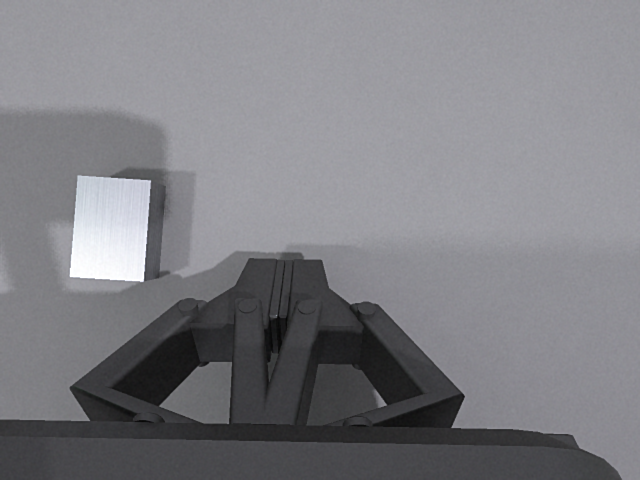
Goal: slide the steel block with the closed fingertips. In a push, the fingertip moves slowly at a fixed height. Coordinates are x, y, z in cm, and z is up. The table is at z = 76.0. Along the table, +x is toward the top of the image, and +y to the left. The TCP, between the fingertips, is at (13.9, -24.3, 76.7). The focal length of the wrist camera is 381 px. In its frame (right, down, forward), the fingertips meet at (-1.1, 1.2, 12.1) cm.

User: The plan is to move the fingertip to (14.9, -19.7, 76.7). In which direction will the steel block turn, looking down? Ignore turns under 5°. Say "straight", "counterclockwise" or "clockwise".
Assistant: clockwise

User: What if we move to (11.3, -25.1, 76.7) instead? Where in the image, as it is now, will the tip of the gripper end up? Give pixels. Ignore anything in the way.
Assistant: (312, 359)

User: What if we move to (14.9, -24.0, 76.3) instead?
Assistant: (277, 246)
